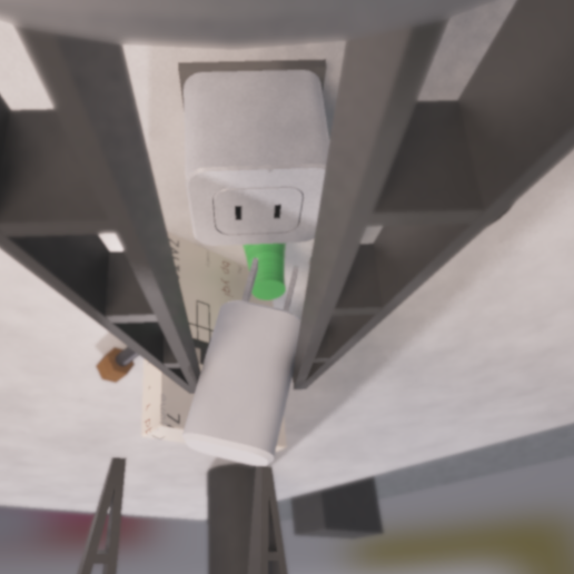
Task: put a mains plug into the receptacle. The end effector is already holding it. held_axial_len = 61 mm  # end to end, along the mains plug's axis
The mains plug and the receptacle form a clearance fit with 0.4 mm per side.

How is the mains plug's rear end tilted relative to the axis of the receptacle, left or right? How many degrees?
Left, 17 degrees
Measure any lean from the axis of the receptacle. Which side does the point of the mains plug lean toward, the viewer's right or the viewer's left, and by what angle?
The viewer's right, 17°
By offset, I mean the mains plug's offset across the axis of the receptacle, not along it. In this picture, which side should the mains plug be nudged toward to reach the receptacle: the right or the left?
It should be nudged toward the left.
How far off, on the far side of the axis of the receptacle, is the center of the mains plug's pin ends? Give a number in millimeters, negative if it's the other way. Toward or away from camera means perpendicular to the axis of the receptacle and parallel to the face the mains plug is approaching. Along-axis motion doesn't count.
1.7
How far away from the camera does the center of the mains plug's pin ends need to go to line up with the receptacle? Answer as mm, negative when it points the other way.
-1.7
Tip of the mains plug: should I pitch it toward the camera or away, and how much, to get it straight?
Toward, 2°
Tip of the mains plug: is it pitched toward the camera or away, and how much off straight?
Away, 2°
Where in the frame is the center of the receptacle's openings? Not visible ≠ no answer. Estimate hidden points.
(257,212)
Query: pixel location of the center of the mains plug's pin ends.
(275,267)
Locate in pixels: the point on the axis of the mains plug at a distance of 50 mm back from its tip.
(236,416)
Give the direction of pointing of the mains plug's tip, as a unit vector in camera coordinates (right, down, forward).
[0.23, -0.91, 0.35]
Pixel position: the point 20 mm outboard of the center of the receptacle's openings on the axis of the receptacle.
(262,265)
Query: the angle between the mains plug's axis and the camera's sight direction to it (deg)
57 degrees
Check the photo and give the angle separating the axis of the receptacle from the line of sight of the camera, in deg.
52 degrees
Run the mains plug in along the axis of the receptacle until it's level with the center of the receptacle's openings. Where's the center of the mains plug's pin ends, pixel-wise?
(271,214)
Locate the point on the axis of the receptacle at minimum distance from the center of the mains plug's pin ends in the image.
(262,265)
